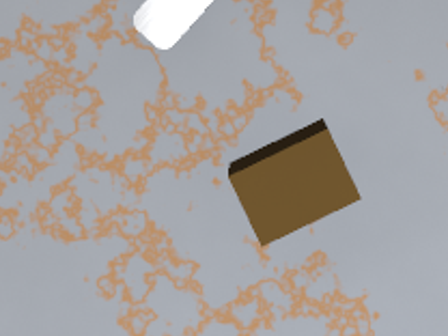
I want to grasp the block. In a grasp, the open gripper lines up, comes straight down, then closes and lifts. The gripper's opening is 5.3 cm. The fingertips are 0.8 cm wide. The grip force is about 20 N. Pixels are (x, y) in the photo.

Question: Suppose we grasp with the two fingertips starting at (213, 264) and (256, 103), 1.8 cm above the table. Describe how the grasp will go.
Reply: It slips out as the fingers close.
